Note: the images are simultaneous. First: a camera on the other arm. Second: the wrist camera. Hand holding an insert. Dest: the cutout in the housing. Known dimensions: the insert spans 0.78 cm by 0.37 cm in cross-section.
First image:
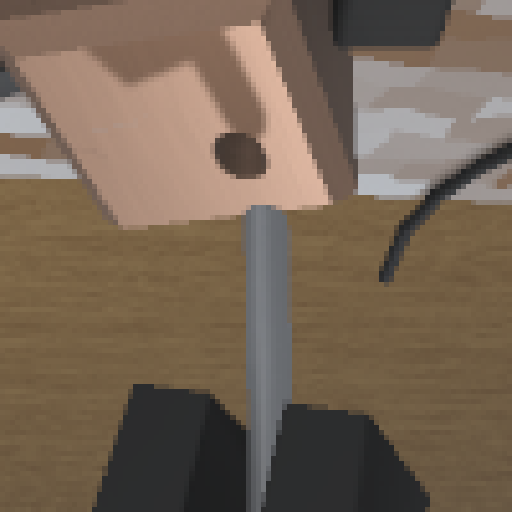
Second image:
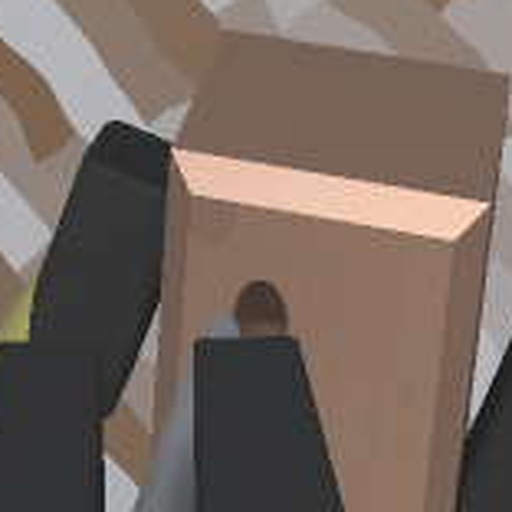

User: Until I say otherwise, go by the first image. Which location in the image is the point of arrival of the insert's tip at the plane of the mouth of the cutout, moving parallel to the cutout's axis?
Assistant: (264, 157)

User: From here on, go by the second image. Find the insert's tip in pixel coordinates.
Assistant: (218, 360)

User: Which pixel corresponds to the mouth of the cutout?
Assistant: (259, 327)

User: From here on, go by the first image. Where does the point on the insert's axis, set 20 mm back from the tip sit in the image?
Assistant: (271, 441)

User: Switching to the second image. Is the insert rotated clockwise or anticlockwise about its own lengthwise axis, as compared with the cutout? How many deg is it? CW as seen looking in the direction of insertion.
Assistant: clockwise, 2 degrees

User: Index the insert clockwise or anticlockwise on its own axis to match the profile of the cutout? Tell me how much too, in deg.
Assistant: anticlockwise, 2 degrees

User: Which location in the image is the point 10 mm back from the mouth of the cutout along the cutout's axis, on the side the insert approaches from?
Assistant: (233, 405)

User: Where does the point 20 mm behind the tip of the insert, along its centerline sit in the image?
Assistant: (171, 491)

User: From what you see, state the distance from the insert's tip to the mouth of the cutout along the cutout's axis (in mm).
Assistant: 6.0 mm

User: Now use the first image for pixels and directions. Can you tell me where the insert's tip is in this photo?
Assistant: (265, 216)

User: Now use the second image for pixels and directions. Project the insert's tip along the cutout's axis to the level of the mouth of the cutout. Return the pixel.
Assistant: (234, 315)

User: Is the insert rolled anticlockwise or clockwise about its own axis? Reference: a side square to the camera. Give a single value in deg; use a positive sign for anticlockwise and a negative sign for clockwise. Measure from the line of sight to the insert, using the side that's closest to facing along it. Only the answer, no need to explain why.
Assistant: 10

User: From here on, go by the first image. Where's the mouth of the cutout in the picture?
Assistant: (240, 156)

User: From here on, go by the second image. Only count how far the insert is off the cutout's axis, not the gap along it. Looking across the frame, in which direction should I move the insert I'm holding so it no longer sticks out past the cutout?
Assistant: To the right.

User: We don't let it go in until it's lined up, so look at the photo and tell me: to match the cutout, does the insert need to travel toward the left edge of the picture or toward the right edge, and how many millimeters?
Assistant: Toward the right edge, 2.1 mm

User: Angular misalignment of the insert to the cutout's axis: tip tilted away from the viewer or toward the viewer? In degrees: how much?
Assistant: away, 10 degrees

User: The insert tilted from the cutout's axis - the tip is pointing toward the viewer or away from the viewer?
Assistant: away
